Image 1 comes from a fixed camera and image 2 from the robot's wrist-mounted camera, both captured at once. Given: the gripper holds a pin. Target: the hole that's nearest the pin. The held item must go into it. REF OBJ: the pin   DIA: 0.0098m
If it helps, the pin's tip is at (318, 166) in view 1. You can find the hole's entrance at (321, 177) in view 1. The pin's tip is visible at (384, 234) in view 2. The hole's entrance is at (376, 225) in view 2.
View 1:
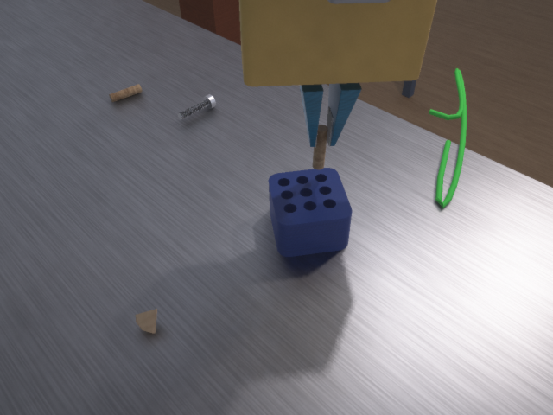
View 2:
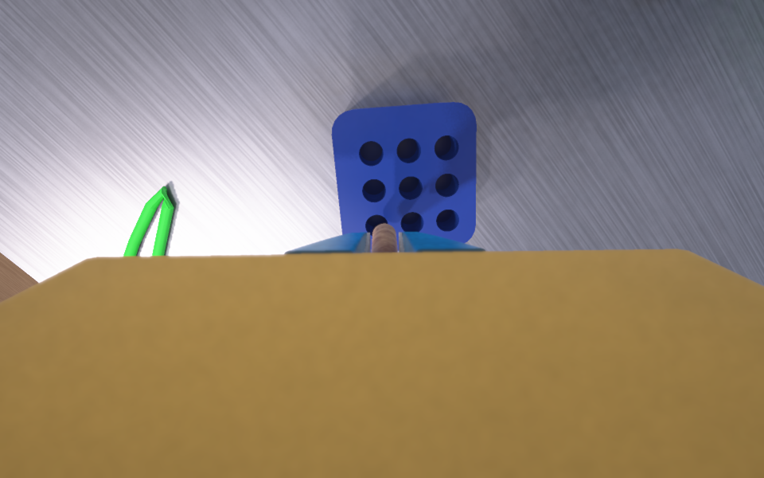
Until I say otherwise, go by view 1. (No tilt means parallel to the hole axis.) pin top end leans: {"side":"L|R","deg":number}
{"side":"R","deg":1.9}
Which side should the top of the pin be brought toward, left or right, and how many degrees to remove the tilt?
Left, 1.9°
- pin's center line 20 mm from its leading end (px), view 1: (319, 146)
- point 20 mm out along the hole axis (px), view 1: (322, 159)
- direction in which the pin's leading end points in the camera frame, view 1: [-0.01, 0.72, 0.70]
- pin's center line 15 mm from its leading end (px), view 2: (384, 247)
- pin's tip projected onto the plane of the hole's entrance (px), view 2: (383, 225)
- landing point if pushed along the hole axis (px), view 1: (317, 178)
